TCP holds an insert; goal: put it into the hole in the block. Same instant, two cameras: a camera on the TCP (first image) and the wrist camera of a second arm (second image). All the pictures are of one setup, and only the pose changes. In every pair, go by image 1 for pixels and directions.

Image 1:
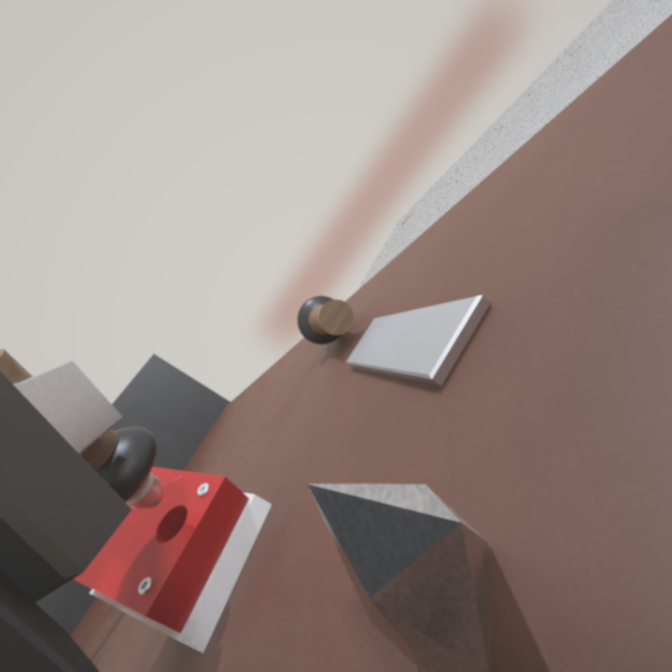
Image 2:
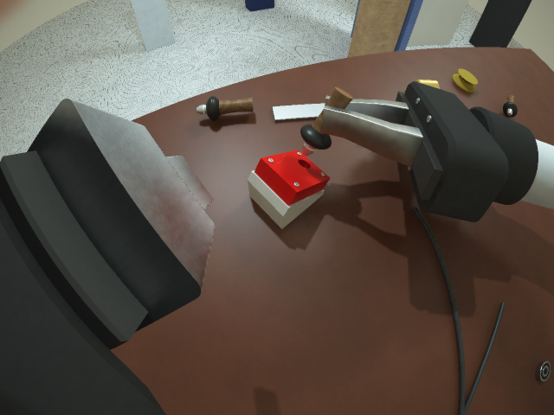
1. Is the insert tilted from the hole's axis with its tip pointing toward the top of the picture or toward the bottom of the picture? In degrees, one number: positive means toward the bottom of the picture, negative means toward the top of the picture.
-2

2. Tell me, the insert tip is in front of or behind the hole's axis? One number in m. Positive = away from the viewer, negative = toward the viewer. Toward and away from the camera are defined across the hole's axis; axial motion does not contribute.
0.0025
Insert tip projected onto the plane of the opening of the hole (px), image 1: (174, 512)

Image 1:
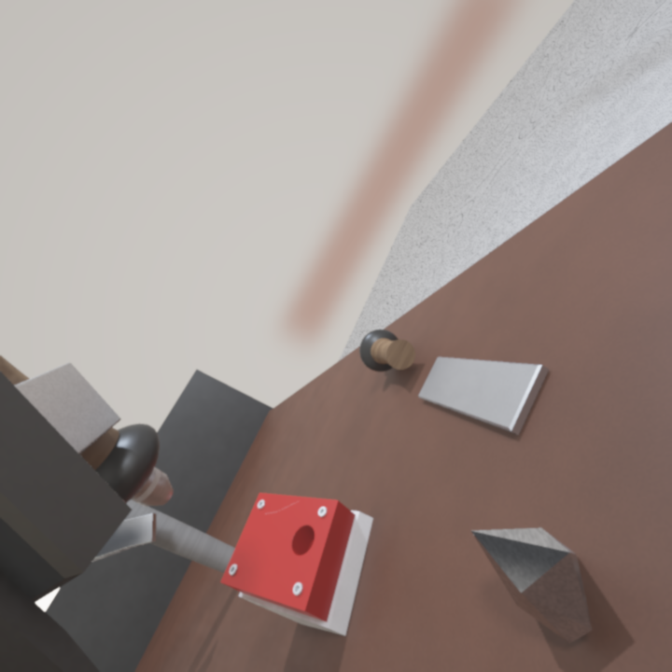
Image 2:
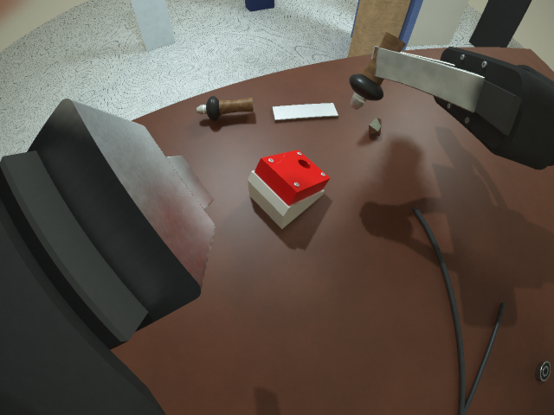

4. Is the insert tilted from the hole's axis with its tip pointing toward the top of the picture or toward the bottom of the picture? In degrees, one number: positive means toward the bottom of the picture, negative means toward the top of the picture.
0

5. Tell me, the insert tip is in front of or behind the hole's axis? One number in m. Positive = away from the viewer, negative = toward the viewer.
-0.0014
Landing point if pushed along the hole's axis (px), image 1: (290, 569)

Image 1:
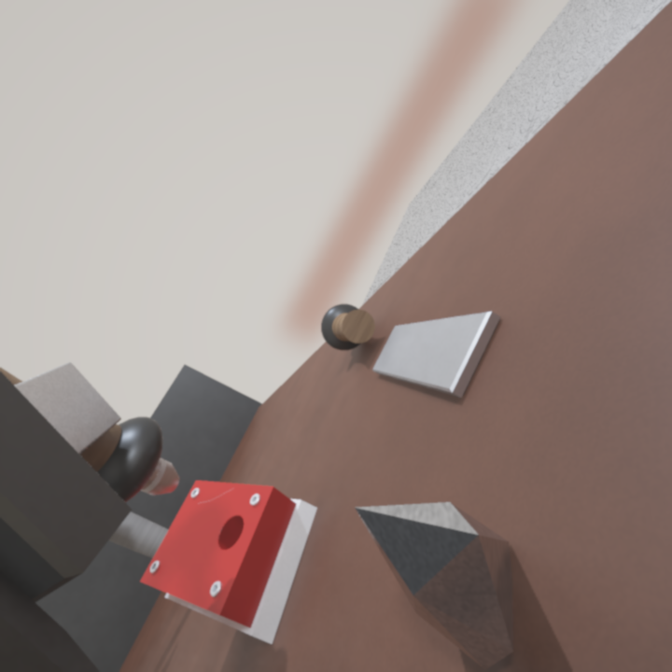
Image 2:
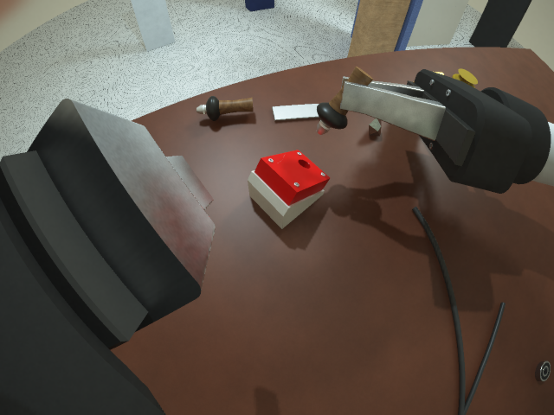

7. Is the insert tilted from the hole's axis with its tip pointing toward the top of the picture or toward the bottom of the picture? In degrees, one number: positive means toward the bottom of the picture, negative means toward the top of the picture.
-6

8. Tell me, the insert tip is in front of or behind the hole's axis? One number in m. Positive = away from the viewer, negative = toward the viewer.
-0.0004
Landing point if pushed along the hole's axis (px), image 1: (236, 523)

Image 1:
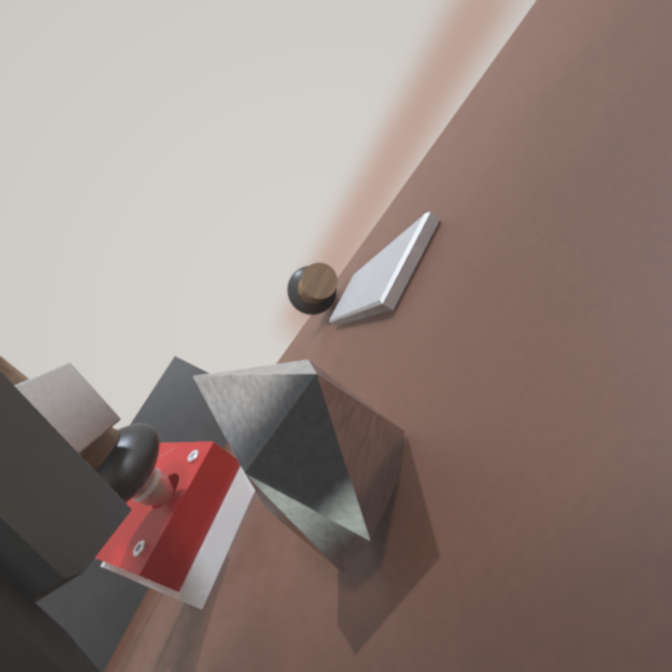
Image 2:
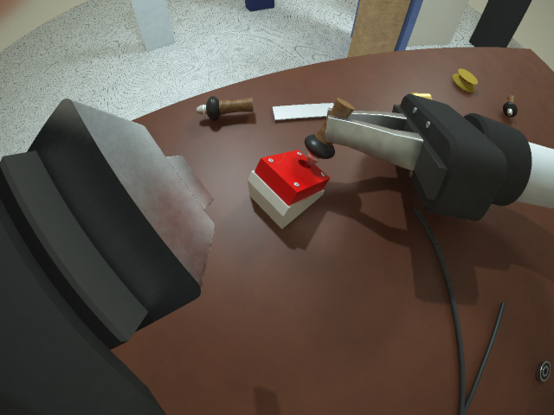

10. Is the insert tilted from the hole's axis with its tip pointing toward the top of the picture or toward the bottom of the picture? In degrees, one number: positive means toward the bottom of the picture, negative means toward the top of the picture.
0

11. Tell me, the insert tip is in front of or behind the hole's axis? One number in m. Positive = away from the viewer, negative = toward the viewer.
-0.0049
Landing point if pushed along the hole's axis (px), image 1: (169, 497)
